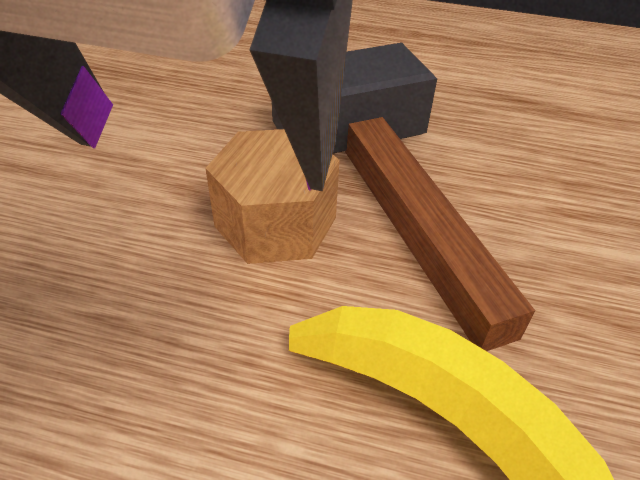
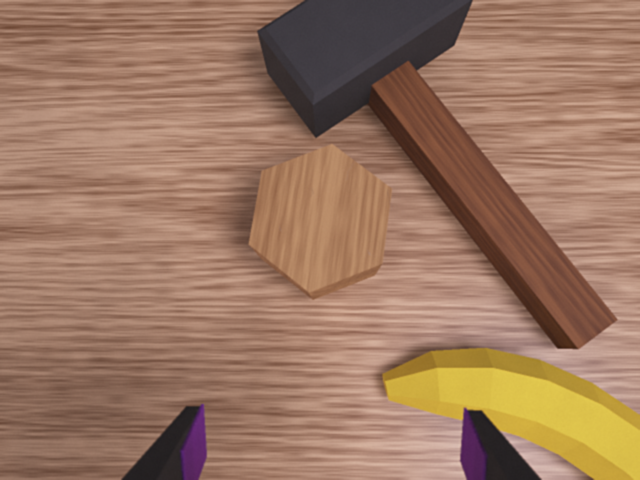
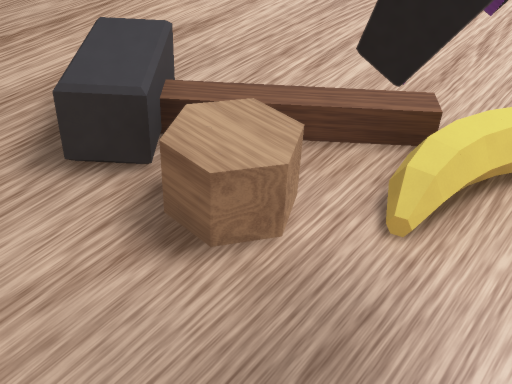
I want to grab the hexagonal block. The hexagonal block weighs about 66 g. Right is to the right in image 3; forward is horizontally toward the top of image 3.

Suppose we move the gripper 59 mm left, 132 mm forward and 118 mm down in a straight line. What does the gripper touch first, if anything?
The hexagonal block
